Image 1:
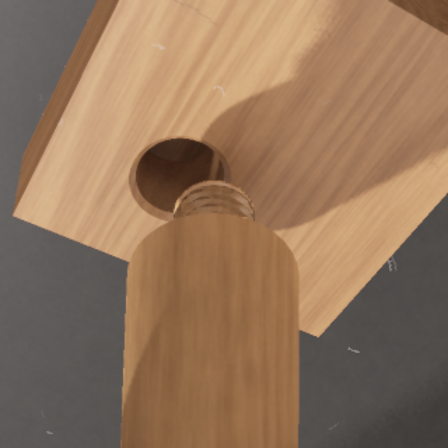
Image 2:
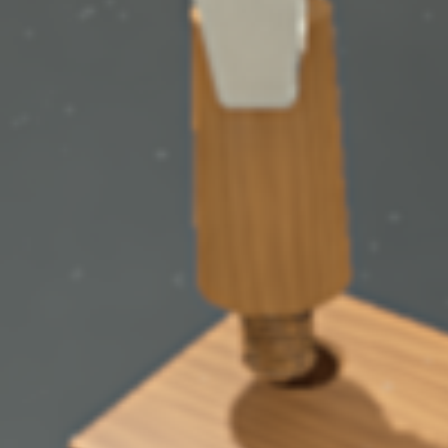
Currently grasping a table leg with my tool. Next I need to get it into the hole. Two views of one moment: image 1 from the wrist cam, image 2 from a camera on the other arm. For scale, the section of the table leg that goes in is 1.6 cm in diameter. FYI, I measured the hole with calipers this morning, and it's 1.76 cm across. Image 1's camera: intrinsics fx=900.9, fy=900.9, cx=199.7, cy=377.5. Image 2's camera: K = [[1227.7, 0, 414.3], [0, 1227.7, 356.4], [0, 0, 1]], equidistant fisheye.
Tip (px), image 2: (279, 359)
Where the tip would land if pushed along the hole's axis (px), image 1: (213, 195)
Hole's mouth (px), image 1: (180, 180)
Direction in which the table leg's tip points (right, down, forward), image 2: [-0.01, 0.83, 0.56]
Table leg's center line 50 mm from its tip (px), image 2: (267, 141)
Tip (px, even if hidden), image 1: (214, 211)
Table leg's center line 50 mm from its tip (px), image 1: (210, 408)
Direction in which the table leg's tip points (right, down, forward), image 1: [0.02, -0.75, 0.66]
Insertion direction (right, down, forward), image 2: [-0.04, 0.79, 0.61]

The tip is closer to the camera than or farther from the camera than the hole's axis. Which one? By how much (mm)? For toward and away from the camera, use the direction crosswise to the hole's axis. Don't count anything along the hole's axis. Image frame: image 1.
Farther, 4.0 mm

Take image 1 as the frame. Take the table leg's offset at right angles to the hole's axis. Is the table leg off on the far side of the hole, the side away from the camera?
Yes

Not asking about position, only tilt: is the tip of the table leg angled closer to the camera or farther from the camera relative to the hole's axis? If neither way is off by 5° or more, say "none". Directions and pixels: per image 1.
none
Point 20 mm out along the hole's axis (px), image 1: (182, 244)
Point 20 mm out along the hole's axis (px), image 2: (298, 284)
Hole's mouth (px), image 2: (300, 360)
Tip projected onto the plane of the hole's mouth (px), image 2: (279, 378)

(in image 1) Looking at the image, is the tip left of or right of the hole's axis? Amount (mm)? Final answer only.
Right, 6.3 mm

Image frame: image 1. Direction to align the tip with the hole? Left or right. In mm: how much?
Left, 6.3 mm
